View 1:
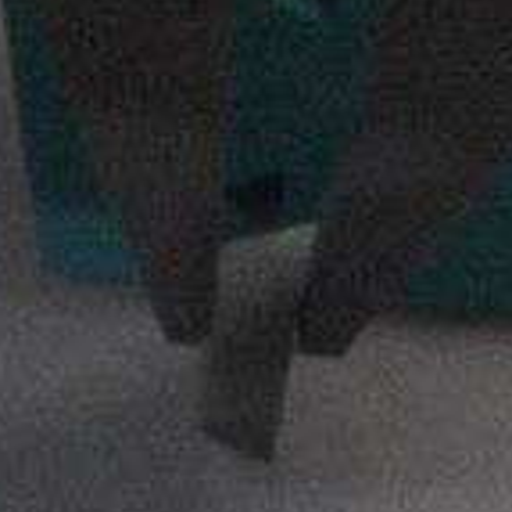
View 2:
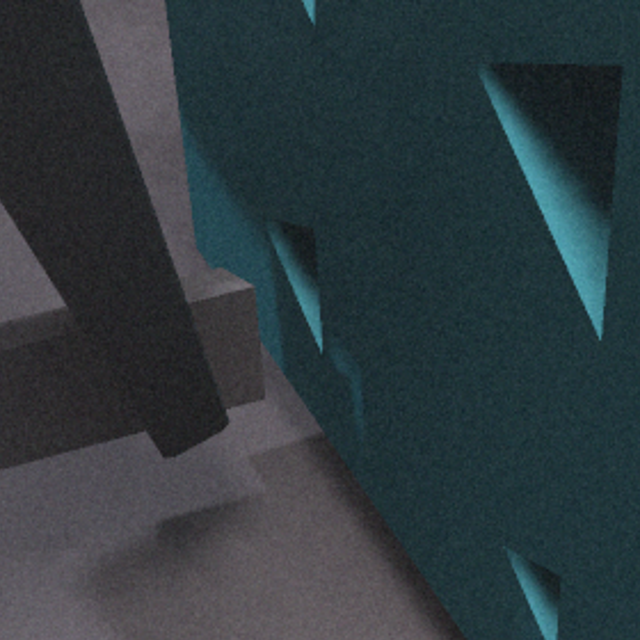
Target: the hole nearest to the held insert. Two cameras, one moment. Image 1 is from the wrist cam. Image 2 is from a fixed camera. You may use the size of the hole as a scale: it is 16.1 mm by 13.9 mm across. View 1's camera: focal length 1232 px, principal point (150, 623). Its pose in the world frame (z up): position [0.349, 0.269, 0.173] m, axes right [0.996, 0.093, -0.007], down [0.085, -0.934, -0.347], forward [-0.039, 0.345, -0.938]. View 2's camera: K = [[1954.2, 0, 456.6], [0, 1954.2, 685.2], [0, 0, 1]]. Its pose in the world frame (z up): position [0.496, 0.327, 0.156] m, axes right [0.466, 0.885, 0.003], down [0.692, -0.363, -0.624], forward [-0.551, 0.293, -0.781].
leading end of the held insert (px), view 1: (280, 252)
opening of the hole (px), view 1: (248, 205)
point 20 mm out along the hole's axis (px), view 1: (238, 325)
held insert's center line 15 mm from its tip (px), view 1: (262, 343)
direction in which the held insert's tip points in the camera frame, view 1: [0.19, -0.92, 0.34]
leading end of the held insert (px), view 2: (246, 318)
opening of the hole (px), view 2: (298, 267)
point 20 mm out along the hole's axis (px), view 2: (112, 329)
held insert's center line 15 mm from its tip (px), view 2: (97, 356)
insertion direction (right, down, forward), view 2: [0.88, -0.36, 0.29]
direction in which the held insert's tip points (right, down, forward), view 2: [0.93, -0.29, 0.24]
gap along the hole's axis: 7.9 mm
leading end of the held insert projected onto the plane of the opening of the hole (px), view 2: (319, 293)
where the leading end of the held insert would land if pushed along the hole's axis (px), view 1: (283, 206)

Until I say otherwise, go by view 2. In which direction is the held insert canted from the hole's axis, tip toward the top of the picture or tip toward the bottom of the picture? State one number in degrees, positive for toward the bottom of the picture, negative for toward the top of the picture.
+4

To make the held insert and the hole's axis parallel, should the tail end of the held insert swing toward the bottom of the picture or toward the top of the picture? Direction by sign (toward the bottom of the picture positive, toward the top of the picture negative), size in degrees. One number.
+4

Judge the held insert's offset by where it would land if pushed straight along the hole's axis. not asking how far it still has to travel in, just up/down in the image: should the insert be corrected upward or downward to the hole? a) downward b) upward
b

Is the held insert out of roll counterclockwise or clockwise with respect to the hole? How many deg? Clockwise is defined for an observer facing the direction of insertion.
0°

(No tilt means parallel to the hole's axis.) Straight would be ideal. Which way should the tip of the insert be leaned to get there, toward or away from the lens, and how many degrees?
Away from the lens, 4°

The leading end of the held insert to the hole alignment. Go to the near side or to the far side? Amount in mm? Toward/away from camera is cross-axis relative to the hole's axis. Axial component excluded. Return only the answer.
3.9 mm to the far side
